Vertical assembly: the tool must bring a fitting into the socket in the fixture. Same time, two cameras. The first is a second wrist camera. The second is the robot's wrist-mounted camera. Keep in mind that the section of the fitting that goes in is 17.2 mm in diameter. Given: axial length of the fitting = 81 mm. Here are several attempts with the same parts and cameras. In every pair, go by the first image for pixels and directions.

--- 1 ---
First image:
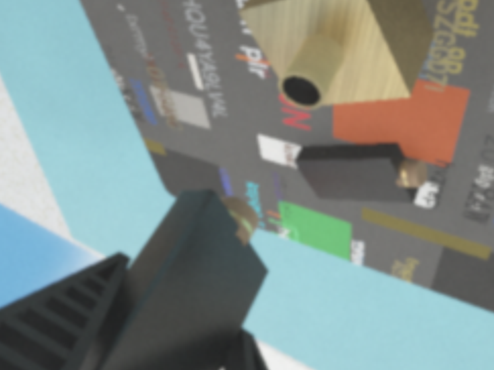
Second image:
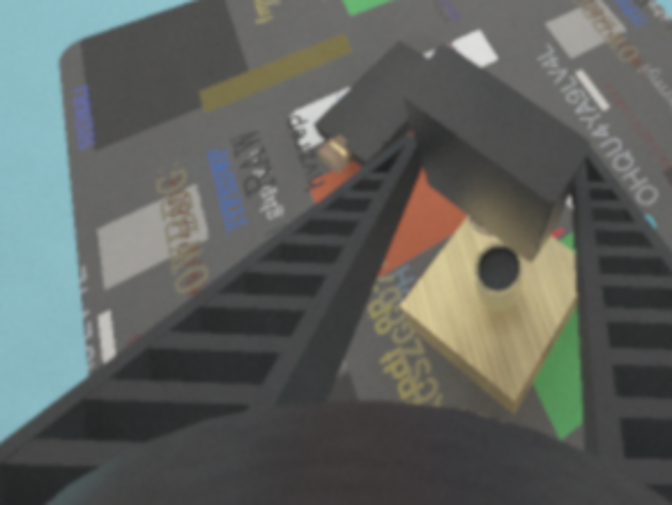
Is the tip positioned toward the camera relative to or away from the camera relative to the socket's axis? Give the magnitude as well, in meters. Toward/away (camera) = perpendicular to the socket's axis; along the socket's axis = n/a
0.000 m

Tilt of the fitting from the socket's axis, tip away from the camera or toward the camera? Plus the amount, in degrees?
Away, 8°

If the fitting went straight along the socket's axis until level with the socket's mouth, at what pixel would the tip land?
(304, 93)

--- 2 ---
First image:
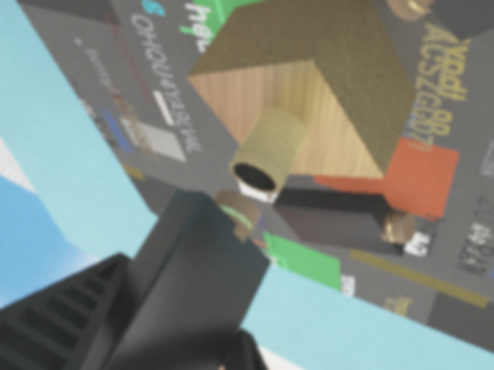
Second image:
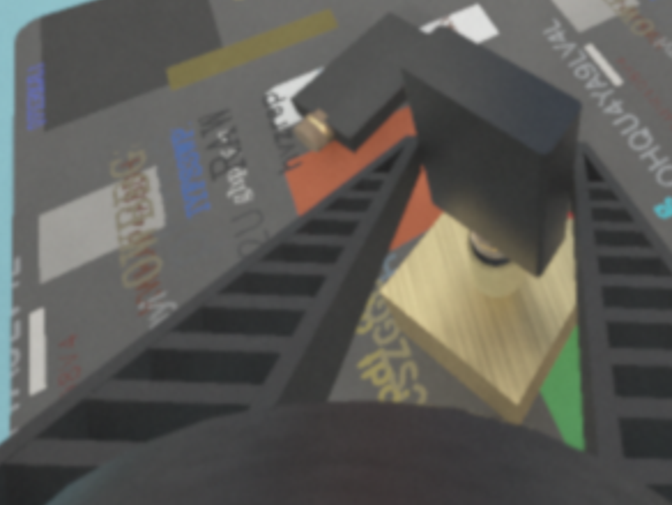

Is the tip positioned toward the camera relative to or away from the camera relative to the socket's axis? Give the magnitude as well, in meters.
Toward, 0.002 m

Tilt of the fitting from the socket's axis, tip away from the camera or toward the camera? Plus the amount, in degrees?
0°

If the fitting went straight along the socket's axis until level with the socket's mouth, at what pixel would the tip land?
(254, 174)

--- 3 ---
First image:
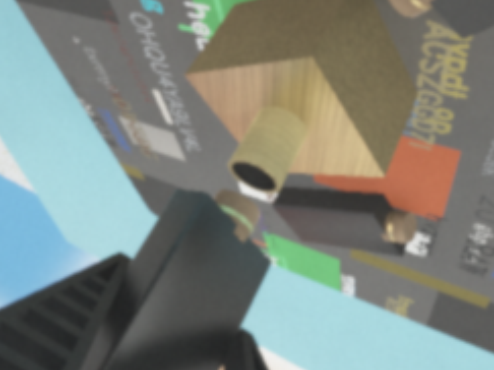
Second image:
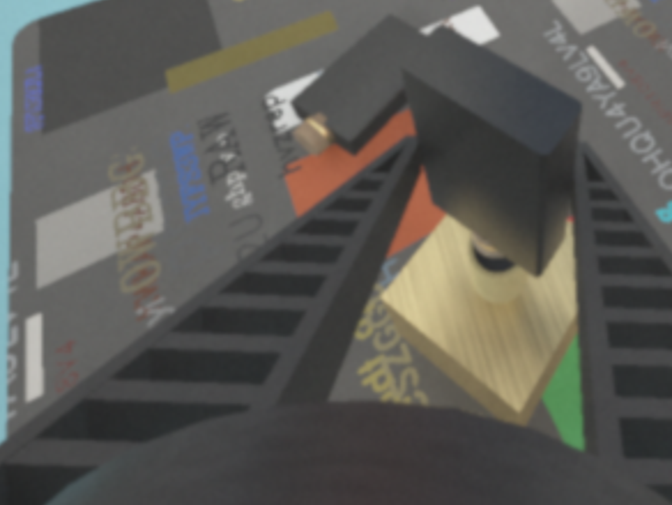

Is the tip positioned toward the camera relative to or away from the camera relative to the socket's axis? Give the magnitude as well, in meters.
0.000 m

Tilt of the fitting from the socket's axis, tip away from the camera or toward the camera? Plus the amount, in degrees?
0°

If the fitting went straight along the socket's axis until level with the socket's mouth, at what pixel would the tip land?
(253, 176)
